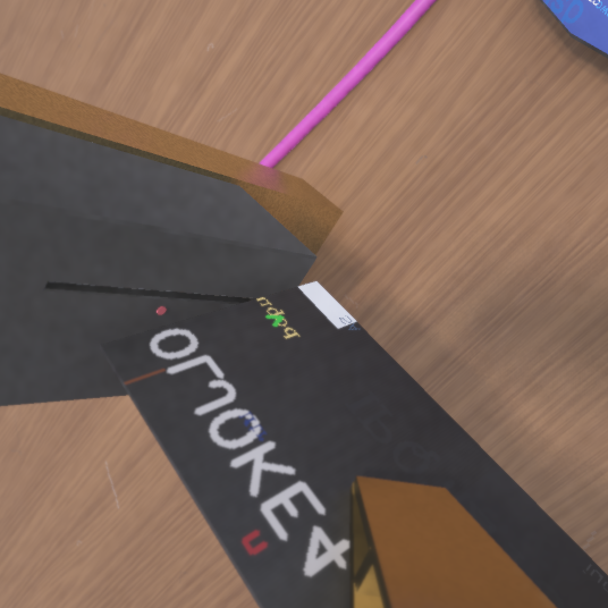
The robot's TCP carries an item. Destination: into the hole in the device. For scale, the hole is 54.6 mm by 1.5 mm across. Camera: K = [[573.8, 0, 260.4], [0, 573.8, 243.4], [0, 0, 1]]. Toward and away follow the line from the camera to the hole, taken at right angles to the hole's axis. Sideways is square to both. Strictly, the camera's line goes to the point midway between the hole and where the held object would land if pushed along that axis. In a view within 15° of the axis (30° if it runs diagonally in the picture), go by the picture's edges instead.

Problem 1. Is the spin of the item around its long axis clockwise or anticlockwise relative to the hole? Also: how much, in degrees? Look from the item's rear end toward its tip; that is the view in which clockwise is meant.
anticlockwise, 18°
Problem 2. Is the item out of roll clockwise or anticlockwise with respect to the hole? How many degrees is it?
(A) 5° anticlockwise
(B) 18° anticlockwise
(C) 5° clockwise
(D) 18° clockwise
B
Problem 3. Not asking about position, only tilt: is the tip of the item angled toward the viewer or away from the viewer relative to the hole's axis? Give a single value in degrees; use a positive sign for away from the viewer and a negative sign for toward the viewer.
-4
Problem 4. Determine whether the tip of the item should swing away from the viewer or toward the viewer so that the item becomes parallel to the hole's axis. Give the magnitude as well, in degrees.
away, 4°
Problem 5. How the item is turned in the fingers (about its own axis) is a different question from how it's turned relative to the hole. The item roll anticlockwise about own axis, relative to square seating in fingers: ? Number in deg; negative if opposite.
-2
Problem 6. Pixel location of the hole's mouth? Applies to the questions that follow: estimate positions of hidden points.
(169, 295)
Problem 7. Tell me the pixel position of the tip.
(223, 309)
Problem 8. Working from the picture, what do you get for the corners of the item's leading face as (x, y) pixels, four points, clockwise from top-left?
(107, 342), (312, 281), (310, 284), (106, 345)
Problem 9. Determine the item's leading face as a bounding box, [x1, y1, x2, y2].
[106, 281, 312, 345]
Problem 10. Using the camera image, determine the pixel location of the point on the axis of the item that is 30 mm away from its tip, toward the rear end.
(317, 423)
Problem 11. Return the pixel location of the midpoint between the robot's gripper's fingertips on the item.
(390, 501)
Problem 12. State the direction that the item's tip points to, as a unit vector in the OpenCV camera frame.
[-0.58, -0.61, 0.54]
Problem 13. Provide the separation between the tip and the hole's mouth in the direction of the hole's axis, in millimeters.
9.7 mm
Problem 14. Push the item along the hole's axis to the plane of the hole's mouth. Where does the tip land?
(199, 280)
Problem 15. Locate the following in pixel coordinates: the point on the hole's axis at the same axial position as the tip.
(192, 325)
